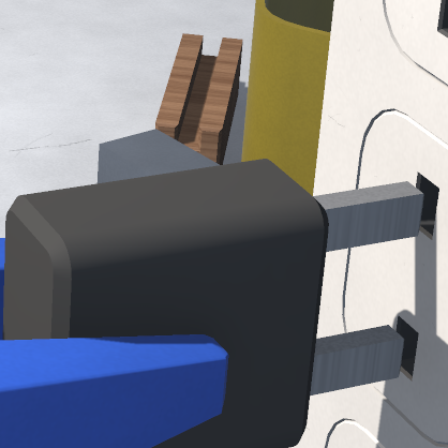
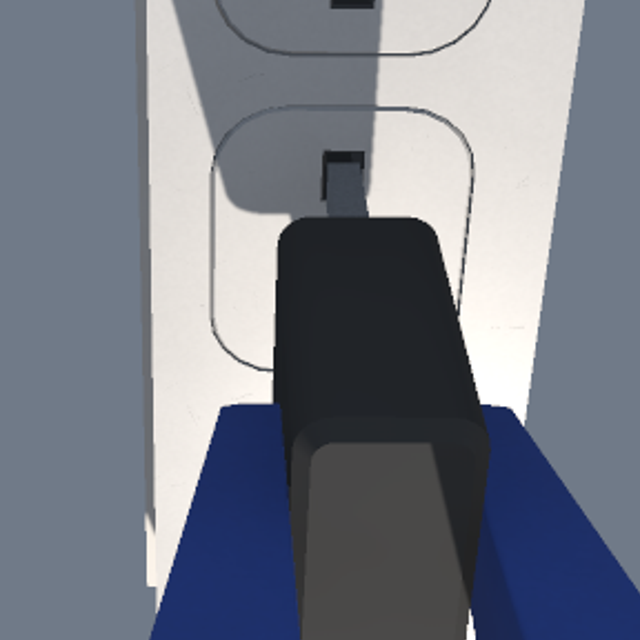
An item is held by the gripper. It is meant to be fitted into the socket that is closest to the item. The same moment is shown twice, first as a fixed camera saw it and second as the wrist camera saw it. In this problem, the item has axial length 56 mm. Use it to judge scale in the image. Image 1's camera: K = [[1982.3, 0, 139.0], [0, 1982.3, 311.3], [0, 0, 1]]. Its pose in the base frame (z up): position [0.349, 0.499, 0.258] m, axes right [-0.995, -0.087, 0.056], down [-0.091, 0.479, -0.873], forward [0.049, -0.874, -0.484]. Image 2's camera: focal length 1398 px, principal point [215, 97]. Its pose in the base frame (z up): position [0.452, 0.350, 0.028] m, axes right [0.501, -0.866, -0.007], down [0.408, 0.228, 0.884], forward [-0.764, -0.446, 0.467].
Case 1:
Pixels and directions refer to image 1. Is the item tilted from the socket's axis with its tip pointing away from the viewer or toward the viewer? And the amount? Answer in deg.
0°

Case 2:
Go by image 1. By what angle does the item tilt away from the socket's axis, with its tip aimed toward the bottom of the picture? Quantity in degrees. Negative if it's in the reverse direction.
0

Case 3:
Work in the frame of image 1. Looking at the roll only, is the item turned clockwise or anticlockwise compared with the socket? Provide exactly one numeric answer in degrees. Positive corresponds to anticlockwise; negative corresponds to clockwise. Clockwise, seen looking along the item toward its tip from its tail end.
0
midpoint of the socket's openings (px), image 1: [414, 278]
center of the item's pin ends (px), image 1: [406, 280]
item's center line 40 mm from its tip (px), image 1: [139, 329]
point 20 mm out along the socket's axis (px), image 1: [286, 301]
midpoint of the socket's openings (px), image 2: [338, 246]
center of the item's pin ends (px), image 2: [338, 253]
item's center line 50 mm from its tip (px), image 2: [377, 532]
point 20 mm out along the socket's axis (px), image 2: [351, 339]
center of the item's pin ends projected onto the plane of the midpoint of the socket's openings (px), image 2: [337, 246]
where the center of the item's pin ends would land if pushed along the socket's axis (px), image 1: [415, 279]
